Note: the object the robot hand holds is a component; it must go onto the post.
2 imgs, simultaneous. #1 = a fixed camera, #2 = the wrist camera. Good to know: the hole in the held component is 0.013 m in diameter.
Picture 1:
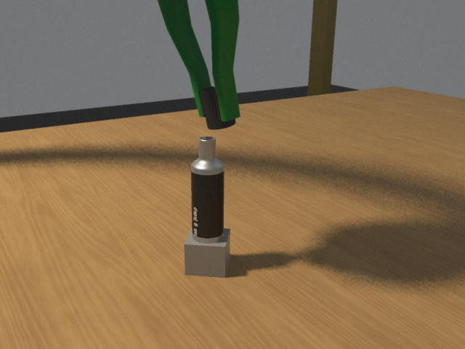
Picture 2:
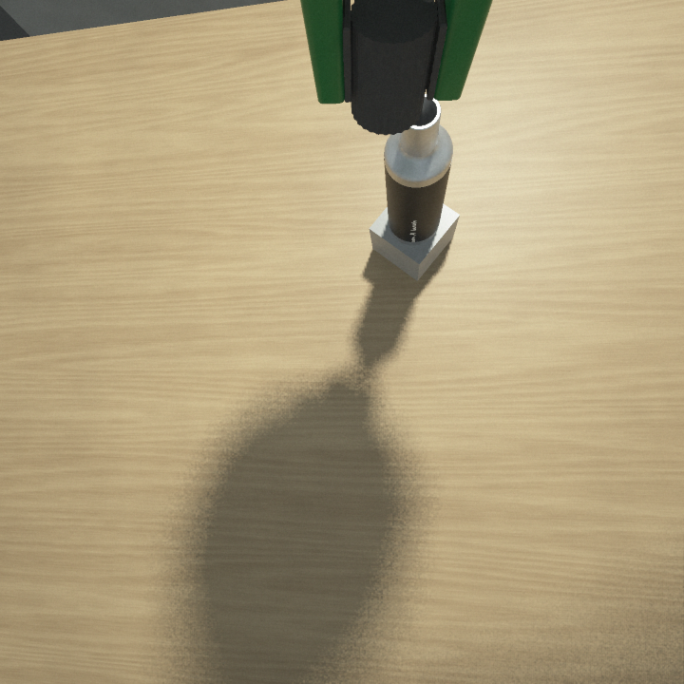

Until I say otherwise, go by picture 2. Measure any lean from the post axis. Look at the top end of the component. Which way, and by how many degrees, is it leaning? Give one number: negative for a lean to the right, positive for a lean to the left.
-5.4°
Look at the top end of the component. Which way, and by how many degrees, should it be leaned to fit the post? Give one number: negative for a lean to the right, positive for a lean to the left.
+5.4°
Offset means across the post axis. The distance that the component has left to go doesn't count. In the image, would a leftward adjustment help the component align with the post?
No
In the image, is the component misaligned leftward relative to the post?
Yes
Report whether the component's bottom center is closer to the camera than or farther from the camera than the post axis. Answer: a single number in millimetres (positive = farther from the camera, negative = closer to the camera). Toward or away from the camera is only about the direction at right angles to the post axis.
-5.7
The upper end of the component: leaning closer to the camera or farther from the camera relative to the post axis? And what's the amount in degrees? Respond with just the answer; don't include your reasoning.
Farther, 10.1°
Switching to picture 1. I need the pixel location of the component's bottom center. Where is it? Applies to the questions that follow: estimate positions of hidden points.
(221, 125)
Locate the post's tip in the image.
(207, 138)
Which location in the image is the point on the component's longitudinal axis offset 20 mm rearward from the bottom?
(215, 94)
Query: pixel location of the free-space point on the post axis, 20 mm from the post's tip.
(207, 108)
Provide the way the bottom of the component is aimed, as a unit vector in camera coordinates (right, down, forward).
[0.19, 0.92, 0.34]
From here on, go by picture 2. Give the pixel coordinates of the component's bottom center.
(386, 107)
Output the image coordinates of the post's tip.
(420, 111)
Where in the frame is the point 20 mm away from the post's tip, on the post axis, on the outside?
(424, 53)
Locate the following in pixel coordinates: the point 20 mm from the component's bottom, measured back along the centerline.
(392, 29)
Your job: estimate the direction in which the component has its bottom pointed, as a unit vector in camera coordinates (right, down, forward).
[0.05, 0.32, 0.95]
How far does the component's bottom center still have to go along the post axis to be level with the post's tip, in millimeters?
10.0 mm
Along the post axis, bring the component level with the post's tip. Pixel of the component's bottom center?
(387, 131)
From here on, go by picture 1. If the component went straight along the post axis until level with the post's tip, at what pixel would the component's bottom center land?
(221, 140)
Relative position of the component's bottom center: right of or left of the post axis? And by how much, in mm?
Right, 9.5 mm
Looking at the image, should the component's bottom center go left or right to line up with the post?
Left
